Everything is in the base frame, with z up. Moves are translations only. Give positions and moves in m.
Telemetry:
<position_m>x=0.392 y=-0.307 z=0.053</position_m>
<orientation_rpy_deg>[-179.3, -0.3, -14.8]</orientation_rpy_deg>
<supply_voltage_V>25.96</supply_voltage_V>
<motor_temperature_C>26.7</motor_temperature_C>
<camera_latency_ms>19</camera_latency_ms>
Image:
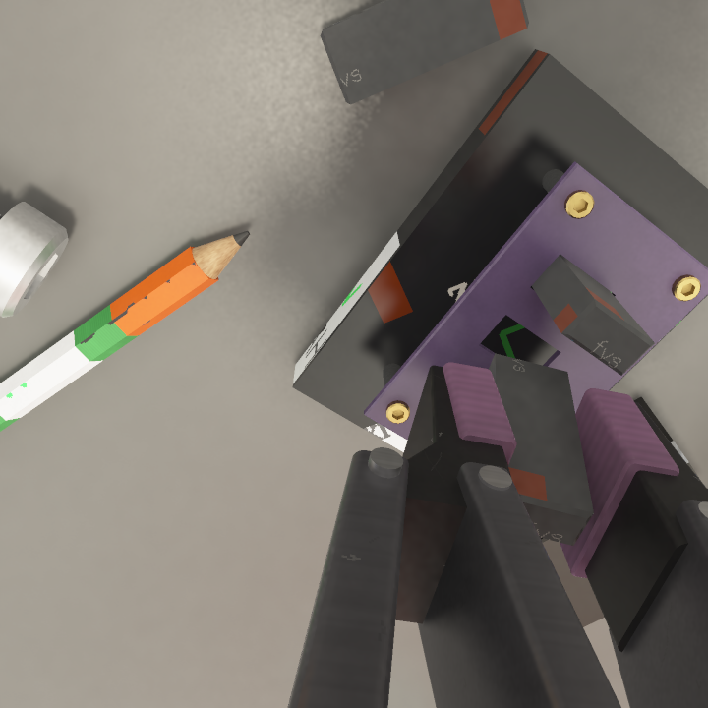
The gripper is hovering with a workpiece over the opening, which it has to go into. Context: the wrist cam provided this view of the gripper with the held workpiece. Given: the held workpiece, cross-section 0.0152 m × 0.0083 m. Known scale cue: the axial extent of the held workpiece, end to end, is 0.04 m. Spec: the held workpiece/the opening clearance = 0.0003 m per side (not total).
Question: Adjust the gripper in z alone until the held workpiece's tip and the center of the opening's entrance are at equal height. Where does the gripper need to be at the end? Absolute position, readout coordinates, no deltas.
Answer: x=0.392 y=-0.307 z=0.045
